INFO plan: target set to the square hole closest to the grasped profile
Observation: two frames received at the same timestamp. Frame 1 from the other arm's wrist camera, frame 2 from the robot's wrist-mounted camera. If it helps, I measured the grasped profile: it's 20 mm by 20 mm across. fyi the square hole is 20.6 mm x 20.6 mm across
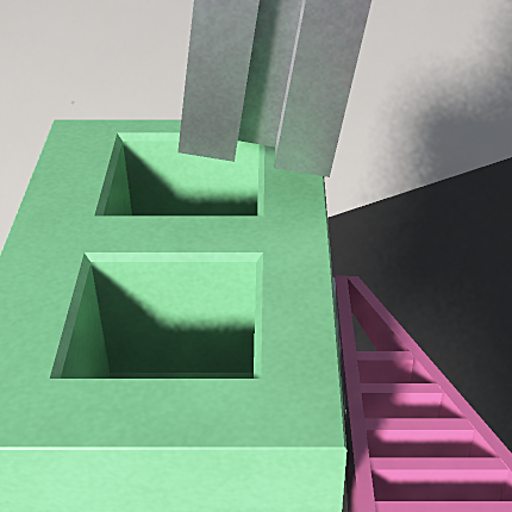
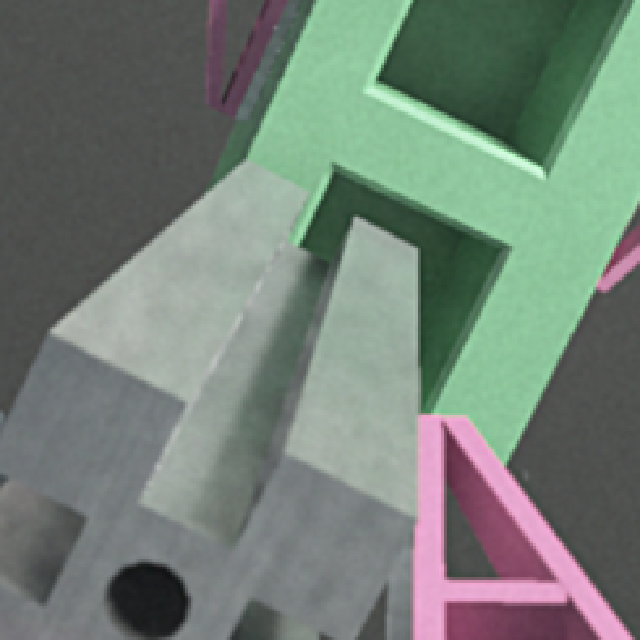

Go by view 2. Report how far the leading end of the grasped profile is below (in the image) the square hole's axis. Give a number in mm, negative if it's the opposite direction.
-2.4
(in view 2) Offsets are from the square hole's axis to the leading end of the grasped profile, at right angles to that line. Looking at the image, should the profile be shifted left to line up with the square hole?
No
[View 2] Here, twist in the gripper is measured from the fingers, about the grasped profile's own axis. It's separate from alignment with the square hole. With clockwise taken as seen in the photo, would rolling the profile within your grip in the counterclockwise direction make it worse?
No
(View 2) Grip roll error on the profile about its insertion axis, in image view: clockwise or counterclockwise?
clockwise
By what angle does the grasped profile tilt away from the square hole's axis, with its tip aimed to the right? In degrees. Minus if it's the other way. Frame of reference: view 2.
8.5
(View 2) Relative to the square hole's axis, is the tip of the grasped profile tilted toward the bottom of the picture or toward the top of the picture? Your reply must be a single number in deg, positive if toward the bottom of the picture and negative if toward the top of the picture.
3.9
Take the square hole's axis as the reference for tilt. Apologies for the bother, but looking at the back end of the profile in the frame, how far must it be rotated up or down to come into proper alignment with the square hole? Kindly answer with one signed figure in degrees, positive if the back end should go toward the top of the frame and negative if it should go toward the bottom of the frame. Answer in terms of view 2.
-3.9°
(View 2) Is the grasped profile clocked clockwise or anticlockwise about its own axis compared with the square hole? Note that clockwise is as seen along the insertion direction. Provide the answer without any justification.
clockwise
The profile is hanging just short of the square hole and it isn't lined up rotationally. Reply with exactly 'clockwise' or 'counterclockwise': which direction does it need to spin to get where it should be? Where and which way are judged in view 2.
counterclockwise
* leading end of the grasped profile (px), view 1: (257, 128)
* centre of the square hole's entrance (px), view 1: (185, 171)
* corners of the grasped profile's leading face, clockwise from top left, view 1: (193, 84), (327, 107), (329, 177), (177, 152)
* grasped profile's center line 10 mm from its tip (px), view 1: (269, 60)
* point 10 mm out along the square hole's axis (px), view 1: (180, 106)
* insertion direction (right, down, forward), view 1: [0.00, 0.76, 0.65]
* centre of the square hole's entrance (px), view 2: (379, 297)
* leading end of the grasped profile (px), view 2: (289, 289)
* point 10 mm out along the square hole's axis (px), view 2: (391, 317)
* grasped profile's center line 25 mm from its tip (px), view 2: (272, 326)
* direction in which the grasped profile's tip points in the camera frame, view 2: [0.01, -0.27, 0.96]
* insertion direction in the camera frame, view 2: [-0.14, -0.33, 0.93]
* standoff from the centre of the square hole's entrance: 5.6 mm
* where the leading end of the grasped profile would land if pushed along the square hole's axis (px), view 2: (285, 278)
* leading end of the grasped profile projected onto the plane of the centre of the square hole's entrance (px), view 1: (258, 163)
